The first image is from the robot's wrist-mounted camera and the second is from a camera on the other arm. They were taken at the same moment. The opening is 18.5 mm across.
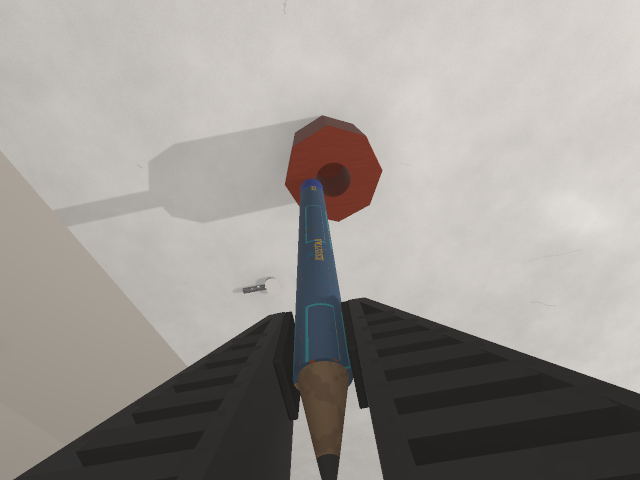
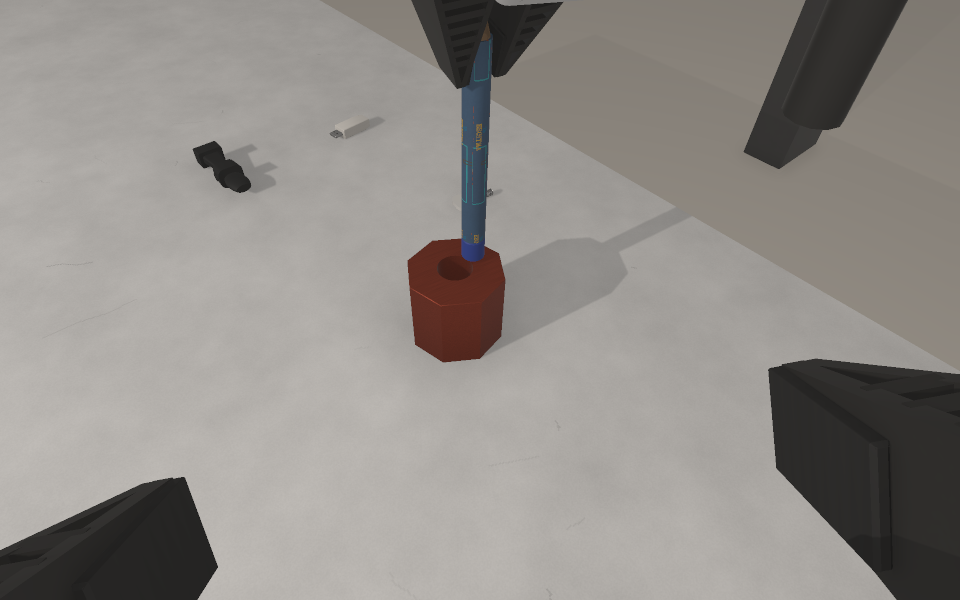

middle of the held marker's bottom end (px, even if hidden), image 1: (311, 188)
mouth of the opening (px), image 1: (333, 180)
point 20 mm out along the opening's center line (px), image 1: (336, 193)
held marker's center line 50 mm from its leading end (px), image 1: (314, 232)
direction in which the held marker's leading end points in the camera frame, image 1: [-0.05, -0.50, 0.87]
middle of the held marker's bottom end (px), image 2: (472, 255)
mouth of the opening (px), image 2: (455, 267)
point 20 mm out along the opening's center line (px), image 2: (454, 238)
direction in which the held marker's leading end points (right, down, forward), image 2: [-0.02, 0.69, 0.73]
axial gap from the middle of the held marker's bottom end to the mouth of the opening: 1 mm
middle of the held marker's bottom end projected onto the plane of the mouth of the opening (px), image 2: (472, 257)
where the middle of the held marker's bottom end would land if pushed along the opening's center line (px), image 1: (311, 188)
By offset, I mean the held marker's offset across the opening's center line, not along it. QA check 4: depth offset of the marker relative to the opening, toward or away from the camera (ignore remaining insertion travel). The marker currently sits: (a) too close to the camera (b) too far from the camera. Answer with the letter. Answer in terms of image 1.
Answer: b
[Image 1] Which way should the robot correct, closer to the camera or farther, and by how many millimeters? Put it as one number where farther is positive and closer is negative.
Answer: -2 mm
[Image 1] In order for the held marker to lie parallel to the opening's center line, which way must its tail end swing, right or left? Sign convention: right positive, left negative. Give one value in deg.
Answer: 0
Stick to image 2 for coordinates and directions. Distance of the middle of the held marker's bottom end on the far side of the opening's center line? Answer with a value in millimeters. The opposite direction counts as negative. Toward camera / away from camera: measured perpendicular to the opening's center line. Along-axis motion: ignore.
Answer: 8
